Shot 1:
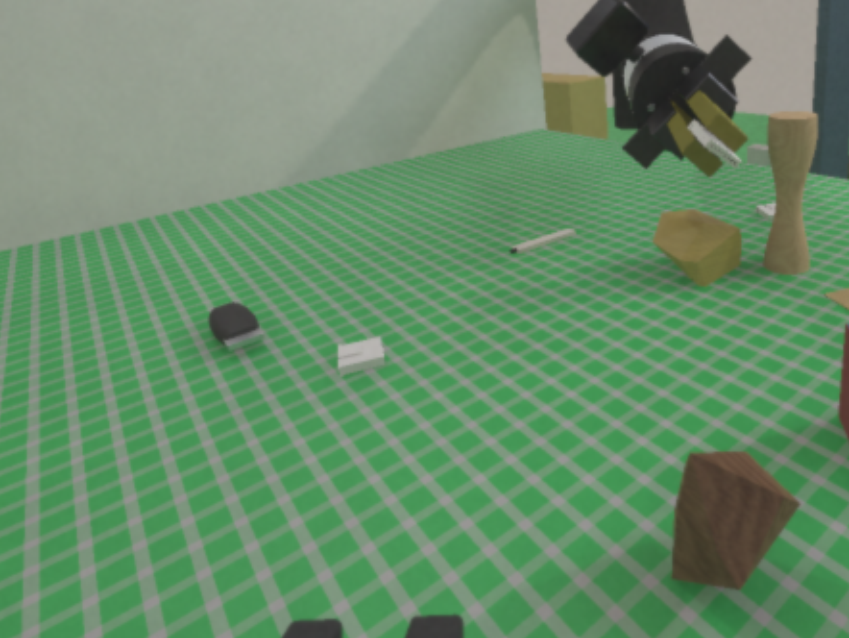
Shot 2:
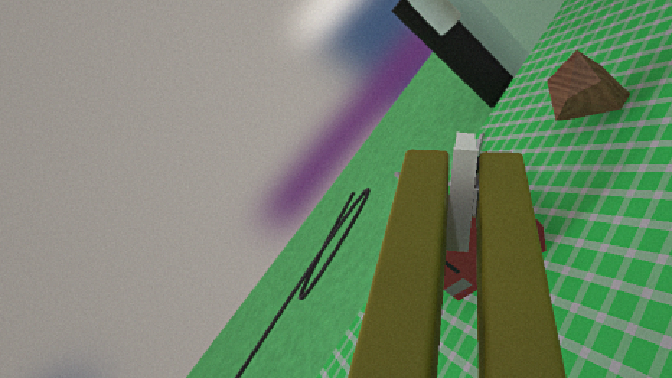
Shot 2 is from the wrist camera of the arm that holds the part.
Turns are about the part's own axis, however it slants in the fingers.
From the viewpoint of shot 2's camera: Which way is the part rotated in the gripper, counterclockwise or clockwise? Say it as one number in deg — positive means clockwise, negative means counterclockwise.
+3
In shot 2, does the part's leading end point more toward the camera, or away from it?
Away
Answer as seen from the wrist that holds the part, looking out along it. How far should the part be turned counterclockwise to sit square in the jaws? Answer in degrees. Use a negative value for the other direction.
+3
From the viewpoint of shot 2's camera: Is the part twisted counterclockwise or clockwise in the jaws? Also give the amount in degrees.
Clockwise, 3°
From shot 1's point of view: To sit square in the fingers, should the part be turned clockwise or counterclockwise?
Clockwise
